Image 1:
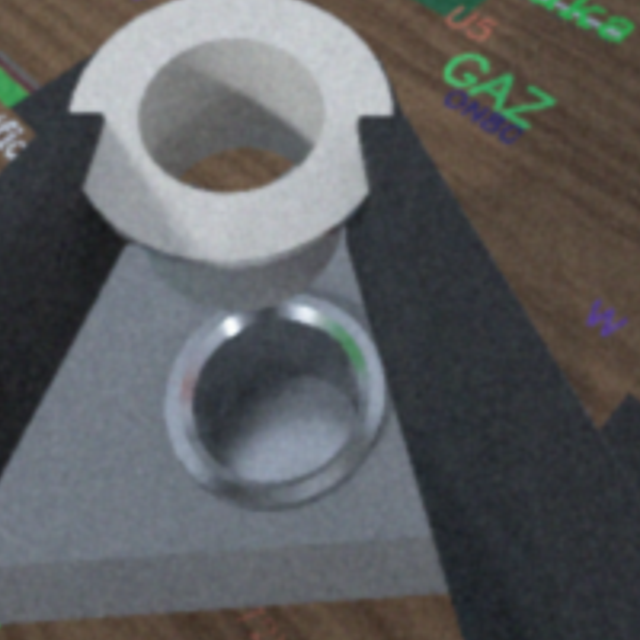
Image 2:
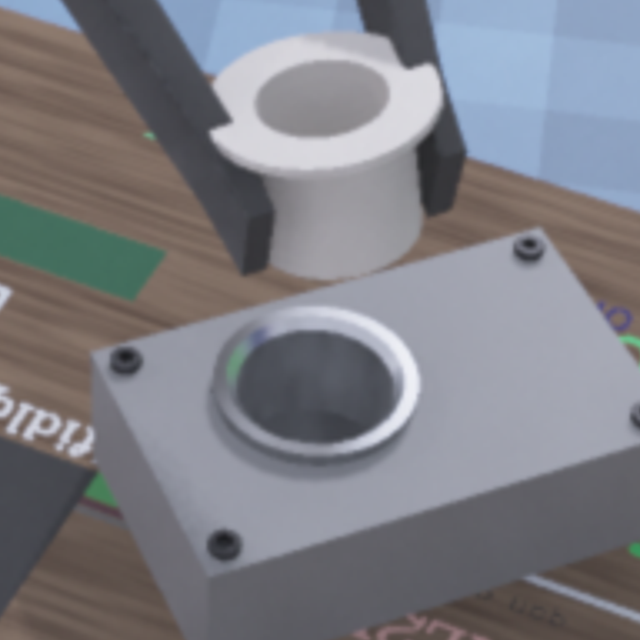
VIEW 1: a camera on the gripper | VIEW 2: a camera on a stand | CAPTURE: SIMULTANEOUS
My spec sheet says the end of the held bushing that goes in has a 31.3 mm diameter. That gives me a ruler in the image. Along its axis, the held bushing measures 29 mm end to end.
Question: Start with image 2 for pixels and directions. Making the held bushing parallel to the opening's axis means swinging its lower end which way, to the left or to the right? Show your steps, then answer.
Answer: Lower end at [337, 226]
20 mm back along its center line: [326, 138]
If it were straight, that would be at [342, 144]
The difference has a component of 16.4 px to the left
At about 5.58 px/mm, that's 16.4 / 5.58 = 2.9 mm
Its tail end leans asin(2.9 / 20) = 8° that way, so its lower end points to the right
Answer: left

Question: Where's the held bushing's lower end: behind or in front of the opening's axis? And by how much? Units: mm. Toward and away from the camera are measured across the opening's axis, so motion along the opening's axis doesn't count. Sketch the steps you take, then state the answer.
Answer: Image 2: lower end at [337, 226], opening at [315, 378]
Image 1: lower end at [242, 214], opening at [274, 389]
Let g be the gap along the axis, d the offset away from image 2's camera, and s the offset to the right in image 2
s ≈ 2.2 mm
In image 2 it looks 28.3 mm out along the axis: 0.69 g + 0.72 d = 28.3
In image 1 it looks 26.0 mm out along the axis: 0.45 g - 0.69 d + 0.57 s = 26.0
Solving: g = 46.7 mm, d = -5.4 mm
Answer: in front, 5.4 mm

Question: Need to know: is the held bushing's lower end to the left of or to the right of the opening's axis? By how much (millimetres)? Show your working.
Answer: Lower end at [337, 226], opening at [315, 378]
Gap along the axis ≈ 46.5 mm
Pushed straight in, it lands at [325, 399]
Its miss has a component of 11.3 px to the right
Scale that way ≈ 5.07 px/mm
Offset = 11.3 / 5.07 = 2.2 mm
Answer: right, 2.2 mm

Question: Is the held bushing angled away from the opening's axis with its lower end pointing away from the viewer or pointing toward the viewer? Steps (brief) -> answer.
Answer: If it were straight, the held bushing would be seen about 47° from end-on
It's seen about 53° from end-on
Its tail end leans 53 - 47 = 6° away from the viewer, so its lower end points toward the viewer
Answer: toward

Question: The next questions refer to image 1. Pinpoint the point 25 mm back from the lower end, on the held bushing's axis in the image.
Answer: [233, 126]

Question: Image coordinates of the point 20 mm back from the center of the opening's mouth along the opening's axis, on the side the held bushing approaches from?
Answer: [260, 335]

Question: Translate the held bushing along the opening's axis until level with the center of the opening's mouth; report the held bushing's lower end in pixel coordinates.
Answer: [276, 360]

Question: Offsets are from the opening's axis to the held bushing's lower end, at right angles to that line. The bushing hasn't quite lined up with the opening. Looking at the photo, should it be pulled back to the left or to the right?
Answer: It should be pulled back to the left.

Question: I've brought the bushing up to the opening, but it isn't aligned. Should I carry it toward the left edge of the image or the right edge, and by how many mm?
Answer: The left edge, 1.7 mm
